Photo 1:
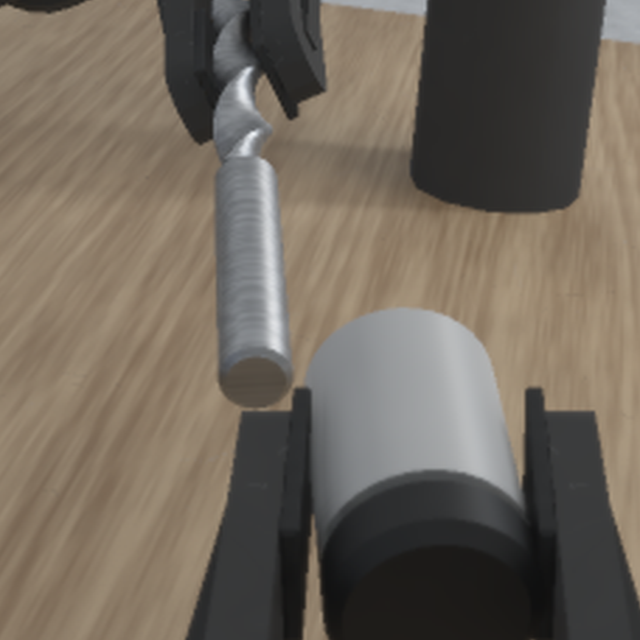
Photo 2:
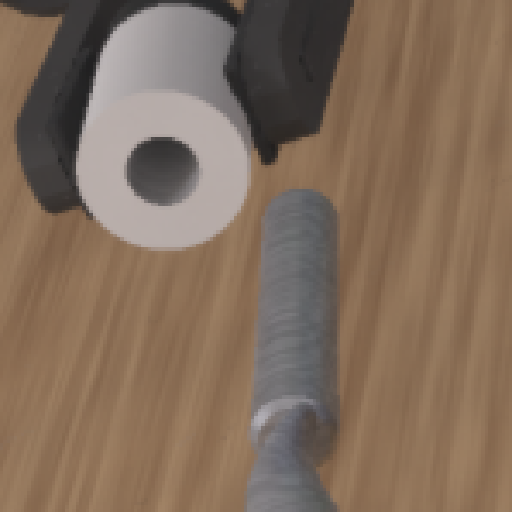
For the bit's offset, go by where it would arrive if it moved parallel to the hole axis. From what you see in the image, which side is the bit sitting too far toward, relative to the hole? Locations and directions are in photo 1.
The left
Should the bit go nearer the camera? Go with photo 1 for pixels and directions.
Yes
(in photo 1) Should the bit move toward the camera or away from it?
toward
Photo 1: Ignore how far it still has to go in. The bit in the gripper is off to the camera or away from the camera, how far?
Away from the camera, 4.3 mm.
